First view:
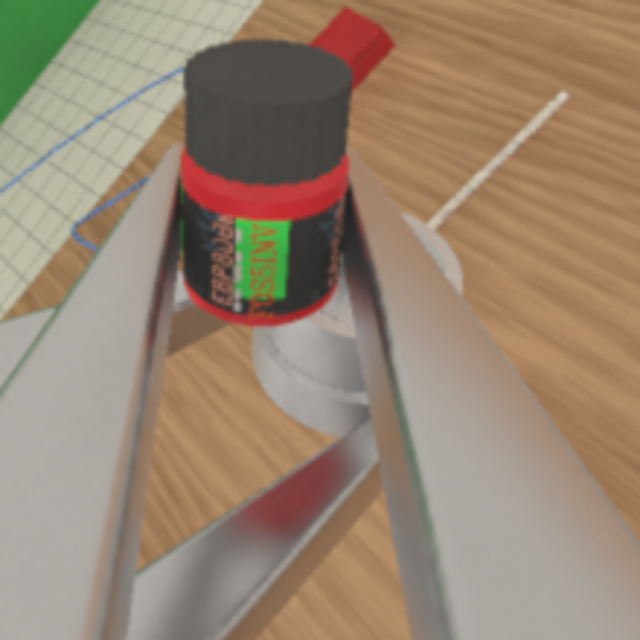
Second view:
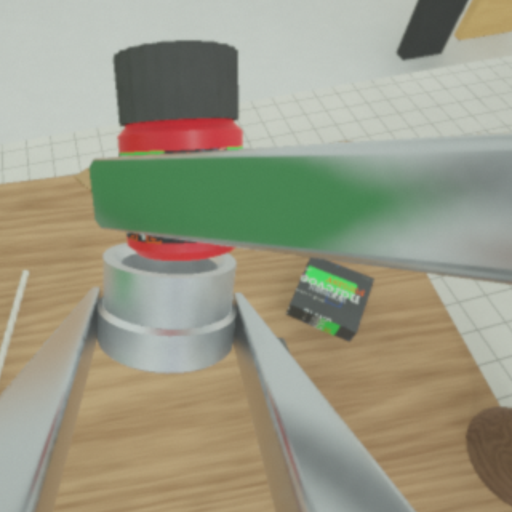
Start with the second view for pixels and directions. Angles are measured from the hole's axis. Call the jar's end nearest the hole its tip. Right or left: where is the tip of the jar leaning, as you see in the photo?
right

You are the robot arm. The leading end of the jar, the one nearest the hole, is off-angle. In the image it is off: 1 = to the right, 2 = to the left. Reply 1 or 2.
1

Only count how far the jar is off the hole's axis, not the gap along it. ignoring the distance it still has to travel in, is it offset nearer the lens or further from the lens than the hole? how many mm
nearer the lens, 25 mm

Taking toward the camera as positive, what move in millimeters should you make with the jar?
-25 mm

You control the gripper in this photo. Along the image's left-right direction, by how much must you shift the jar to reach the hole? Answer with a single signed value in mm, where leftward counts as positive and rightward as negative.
+4 mm

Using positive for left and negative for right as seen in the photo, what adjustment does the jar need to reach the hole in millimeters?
+4 mm

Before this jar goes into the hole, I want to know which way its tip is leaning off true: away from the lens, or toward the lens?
Toward the lens

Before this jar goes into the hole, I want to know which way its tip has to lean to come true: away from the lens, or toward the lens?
Away from the lens

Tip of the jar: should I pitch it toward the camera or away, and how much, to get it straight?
Away, 2°
